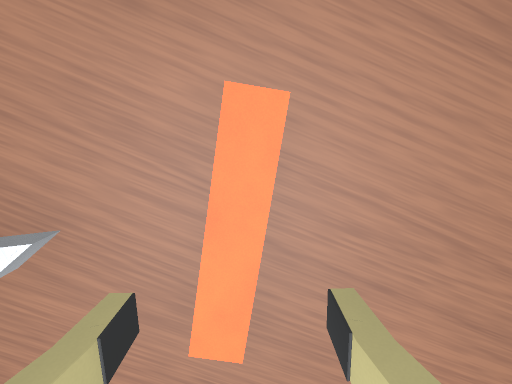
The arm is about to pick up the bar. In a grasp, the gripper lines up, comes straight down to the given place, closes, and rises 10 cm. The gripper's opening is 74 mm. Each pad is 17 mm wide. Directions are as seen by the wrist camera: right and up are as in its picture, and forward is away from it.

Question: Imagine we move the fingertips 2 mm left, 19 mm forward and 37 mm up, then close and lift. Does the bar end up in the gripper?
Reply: No.
